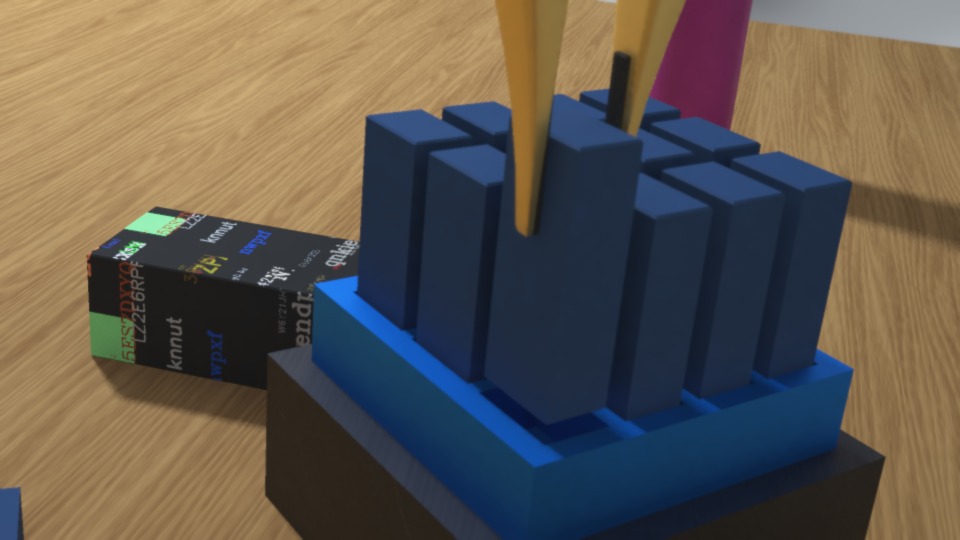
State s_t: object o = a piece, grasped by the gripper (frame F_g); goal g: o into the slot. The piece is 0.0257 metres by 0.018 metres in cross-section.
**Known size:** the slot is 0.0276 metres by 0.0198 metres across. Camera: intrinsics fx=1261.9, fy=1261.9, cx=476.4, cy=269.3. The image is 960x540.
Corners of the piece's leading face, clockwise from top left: [487, 378], [541, 365], [601, 409], [546, 424]
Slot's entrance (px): [543, 409]
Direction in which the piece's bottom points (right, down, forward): [-0.08, 0.91, 0.40]
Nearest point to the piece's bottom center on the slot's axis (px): [545, 393]
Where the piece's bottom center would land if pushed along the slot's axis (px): [541, 409]

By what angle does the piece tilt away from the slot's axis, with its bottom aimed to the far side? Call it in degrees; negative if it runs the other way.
0
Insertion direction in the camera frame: [-0.08, 0.91, 0.40]
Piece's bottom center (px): [543, 393]
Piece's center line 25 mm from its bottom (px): [554, 301]
